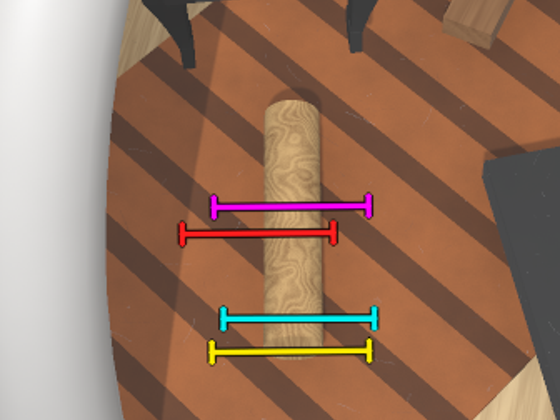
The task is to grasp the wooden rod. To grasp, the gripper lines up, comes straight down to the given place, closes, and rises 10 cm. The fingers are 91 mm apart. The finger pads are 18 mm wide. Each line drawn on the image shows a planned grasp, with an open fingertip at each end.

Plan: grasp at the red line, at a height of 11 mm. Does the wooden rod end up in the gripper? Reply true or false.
true
